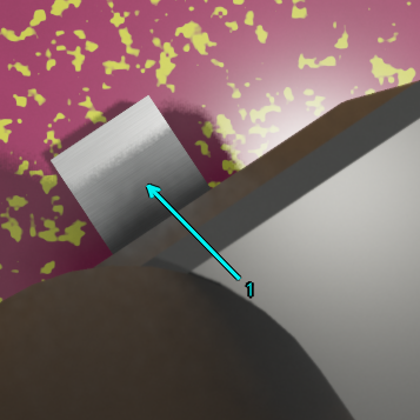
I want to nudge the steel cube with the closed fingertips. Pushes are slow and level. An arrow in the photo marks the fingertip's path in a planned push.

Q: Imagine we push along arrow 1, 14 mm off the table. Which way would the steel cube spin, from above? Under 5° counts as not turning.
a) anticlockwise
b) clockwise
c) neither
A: c
